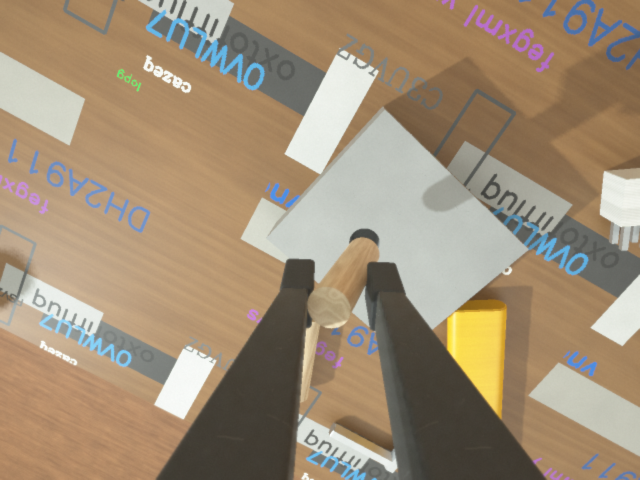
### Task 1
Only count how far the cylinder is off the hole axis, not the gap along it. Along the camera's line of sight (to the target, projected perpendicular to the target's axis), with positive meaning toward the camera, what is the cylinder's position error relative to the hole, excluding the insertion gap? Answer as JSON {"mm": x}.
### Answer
{"mm": 3.3}
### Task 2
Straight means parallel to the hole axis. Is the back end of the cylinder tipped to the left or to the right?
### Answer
left
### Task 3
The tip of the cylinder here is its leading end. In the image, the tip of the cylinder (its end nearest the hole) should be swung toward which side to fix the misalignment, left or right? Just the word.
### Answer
left
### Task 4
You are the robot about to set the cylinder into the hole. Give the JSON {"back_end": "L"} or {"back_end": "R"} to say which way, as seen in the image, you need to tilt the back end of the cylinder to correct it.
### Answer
{"back_end": "R"}
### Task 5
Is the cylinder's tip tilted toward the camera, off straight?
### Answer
No.
